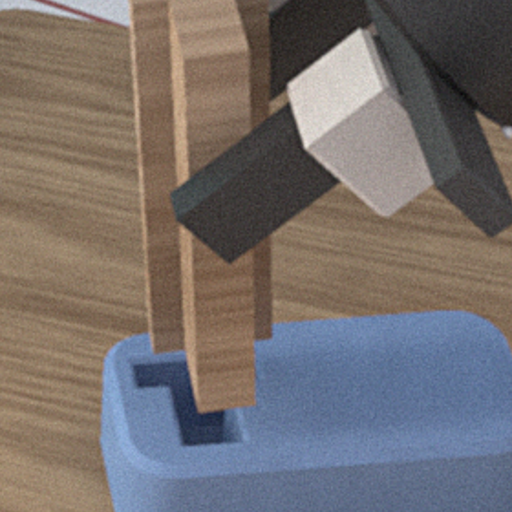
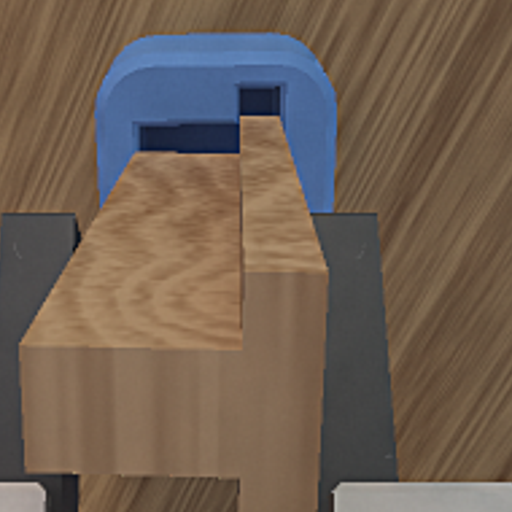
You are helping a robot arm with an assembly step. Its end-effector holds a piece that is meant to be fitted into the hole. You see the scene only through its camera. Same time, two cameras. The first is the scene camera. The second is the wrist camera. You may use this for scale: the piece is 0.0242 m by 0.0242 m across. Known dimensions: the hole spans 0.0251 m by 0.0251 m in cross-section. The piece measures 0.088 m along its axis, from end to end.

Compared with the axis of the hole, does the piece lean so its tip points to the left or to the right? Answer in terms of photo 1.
right

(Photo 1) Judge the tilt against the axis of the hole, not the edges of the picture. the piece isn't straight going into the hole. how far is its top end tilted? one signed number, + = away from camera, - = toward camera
-3°

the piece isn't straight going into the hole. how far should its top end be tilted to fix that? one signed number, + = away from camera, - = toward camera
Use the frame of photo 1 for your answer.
+3°

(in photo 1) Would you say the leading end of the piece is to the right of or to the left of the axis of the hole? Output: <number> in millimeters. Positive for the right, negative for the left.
2.3

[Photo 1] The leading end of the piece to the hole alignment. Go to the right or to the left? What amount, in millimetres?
2.3 mm left
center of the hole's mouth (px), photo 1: (203,397)
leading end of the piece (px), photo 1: (217,366)
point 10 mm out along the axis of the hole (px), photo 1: (206,362)
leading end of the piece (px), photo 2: (205,186)
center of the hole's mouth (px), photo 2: (209,158)
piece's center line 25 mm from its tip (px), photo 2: (200,221)
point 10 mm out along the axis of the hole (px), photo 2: (209,175)
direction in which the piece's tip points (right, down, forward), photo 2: [0.05, -0.28, 0.96]
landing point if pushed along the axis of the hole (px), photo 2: (205,170)
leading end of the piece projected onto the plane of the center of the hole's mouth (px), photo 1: (214,399)
